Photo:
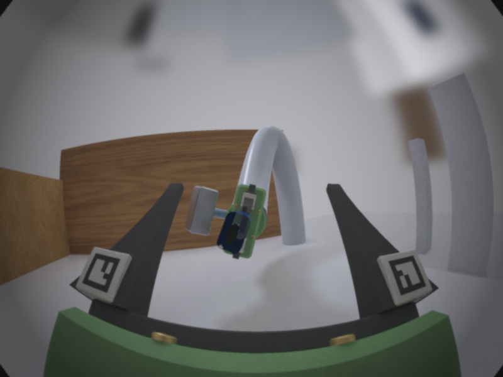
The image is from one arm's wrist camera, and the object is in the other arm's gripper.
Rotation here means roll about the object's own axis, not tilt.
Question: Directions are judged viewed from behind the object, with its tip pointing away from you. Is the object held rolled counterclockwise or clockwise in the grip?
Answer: counterclockwise
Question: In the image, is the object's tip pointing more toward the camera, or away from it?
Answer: toward
